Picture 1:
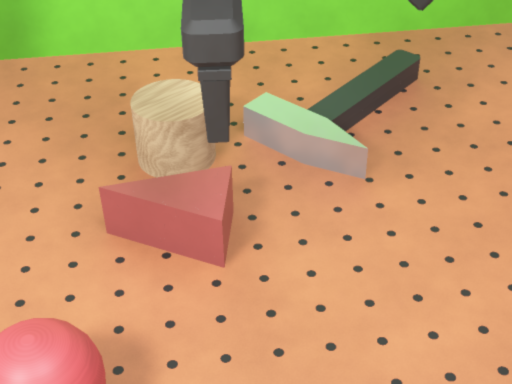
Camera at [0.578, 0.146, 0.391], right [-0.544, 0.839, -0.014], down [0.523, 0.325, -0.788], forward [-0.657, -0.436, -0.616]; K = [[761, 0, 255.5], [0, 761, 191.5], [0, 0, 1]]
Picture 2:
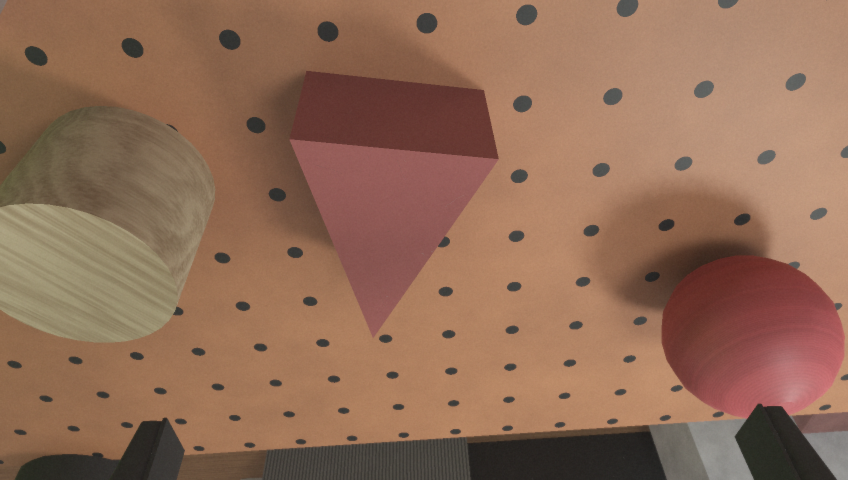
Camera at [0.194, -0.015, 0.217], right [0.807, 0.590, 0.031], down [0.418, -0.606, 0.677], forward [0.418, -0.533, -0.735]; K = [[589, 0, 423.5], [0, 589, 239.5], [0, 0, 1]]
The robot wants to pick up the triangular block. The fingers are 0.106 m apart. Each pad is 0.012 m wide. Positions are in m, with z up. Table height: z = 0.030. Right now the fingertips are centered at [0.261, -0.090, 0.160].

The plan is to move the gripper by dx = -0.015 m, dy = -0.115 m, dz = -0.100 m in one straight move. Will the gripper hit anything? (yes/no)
yes

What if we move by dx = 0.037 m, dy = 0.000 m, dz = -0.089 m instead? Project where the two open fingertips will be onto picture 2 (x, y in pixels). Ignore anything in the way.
[366, 210] and [692, 206]

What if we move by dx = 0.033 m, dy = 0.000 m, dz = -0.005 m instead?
[334, 456] and [822, 443]

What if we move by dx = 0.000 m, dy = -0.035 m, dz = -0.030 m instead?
[158, 384] and [573, 375]

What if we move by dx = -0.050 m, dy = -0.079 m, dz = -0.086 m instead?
[11, 255] and [337, 250]

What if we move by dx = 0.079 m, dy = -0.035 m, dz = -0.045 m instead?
[411, 420] and [729, 412]
